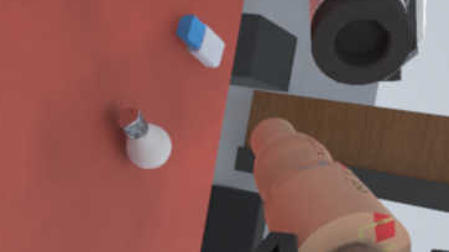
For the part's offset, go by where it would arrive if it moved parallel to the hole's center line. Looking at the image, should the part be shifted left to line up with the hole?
No
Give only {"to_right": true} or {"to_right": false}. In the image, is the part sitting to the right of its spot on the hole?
{"to_right": false}
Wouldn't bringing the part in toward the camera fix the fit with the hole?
Yes
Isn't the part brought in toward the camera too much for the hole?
No
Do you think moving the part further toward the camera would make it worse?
No
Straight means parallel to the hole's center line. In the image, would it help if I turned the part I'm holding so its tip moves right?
Yes
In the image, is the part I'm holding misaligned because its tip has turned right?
No
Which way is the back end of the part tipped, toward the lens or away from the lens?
Toward the lens
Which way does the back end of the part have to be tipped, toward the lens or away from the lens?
Away from the lens
